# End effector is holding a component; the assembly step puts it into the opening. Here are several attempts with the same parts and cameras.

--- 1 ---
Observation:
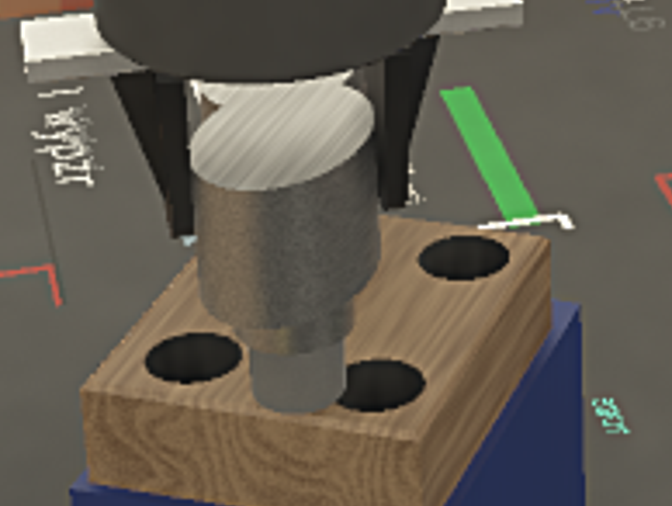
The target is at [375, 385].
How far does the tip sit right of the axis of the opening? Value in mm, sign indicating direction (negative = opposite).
-17.3
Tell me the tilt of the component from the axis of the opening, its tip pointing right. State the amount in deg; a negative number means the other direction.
0.0
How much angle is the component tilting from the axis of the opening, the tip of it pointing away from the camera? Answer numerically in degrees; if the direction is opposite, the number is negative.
0.0

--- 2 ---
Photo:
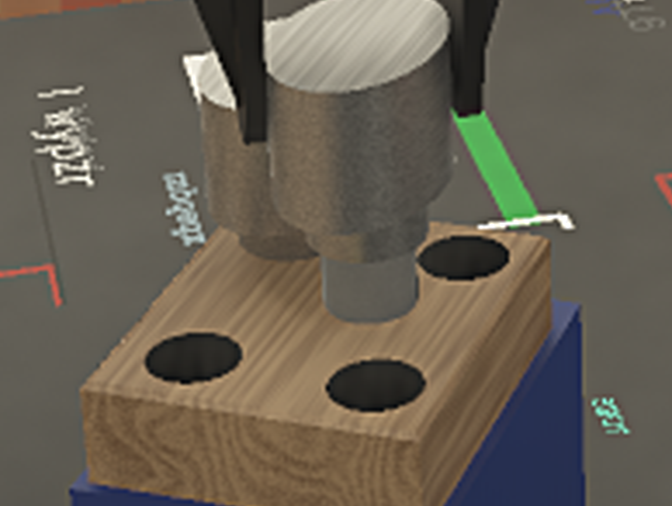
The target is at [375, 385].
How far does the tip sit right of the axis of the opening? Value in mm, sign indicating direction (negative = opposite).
0.0
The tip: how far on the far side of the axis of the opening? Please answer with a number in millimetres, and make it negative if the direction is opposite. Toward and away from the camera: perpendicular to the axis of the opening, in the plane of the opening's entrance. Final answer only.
0.0
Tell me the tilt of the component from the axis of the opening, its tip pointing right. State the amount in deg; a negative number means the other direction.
0.0
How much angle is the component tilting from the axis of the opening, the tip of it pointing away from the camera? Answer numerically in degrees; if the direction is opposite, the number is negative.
0.0

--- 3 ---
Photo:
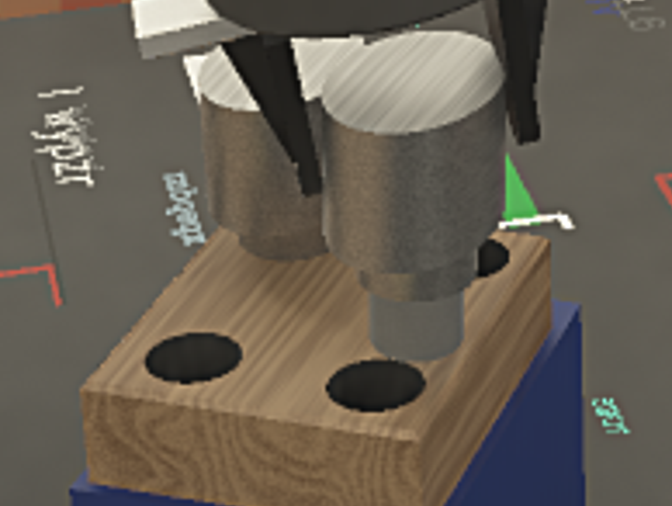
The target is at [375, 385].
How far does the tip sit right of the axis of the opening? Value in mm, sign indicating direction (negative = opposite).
9.8
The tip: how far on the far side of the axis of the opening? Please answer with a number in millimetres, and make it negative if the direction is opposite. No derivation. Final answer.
1.3
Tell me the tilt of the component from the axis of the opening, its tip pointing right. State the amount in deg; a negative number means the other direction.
-1.9
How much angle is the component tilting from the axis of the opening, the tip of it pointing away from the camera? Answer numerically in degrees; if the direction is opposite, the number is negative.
-0.2

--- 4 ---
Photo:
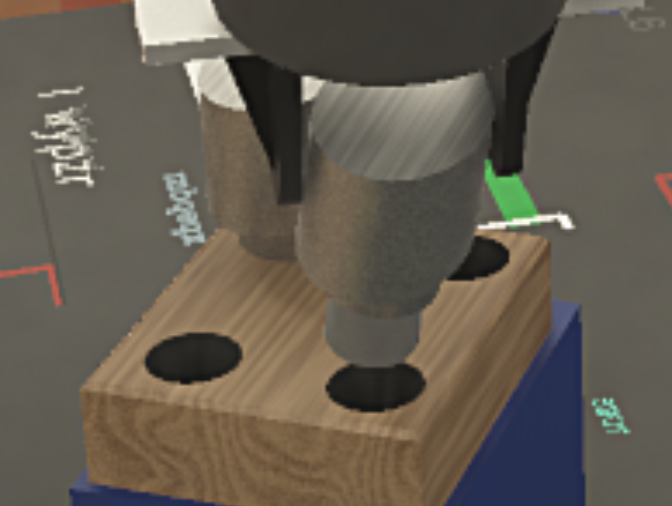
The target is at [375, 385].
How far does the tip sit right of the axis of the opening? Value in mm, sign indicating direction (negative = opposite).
-0.5
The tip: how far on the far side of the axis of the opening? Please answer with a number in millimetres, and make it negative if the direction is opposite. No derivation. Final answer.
3.1
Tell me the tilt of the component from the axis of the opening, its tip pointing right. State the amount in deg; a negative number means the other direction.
-8.7
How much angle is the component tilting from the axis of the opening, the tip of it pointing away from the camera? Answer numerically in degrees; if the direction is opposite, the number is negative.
10.6

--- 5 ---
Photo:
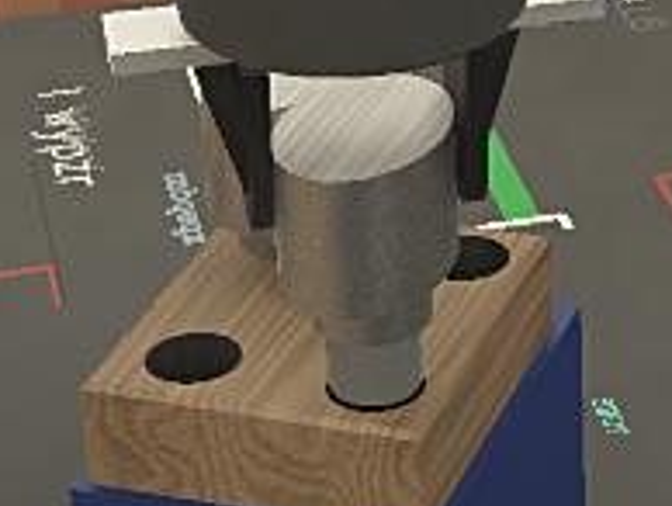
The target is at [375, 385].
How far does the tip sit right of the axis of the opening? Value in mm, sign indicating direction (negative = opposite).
0.0
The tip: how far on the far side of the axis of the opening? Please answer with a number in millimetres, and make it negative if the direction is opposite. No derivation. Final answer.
0.0
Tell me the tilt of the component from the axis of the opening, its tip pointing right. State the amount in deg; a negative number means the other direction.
-0.2
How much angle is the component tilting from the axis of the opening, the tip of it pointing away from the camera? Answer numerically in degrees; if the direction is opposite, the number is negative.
0.0

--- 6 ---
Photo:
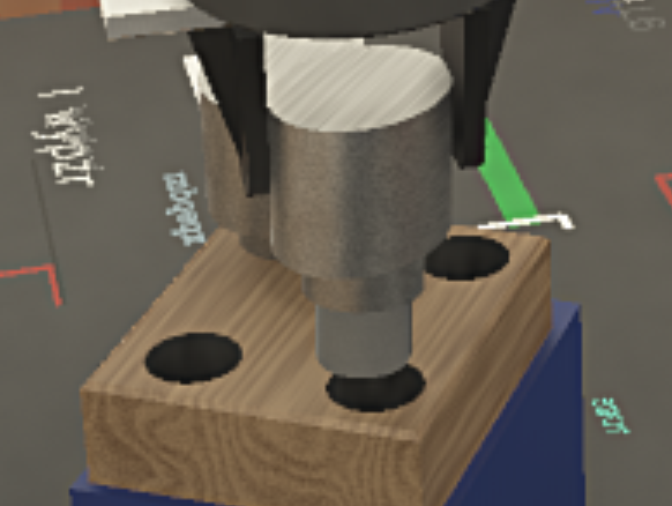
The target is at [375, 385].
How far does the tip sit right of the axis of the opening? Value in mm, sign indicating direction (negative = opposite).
-2.3
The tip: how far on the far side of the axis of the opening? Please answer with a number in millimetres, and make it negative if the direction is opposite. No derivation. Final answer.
-3.8
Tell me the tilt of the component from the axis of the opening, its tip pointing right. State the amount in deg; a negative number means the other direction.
-2.4
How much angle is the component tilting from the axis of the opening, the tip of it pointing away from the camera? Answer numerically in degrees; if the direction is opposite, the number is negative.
-4.8

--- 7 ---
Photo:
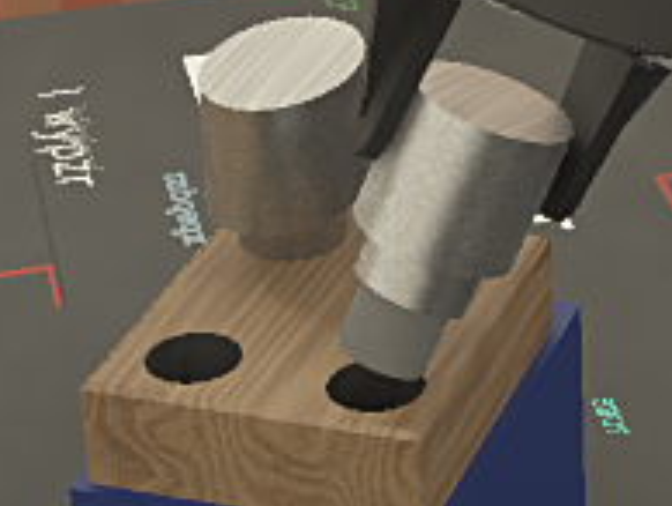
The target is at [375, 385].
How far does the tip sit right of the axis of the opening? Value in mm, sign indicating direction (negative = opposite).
1.3
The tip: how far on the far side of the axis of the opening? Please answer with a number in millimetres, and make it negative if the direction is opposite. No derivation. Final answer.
1.2
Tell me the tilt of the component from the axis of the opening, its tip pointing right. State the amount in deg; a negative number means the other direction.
-25.8
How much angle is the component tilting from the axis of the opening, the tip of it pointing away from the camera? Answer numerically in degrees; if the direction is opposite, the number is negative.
-9.7
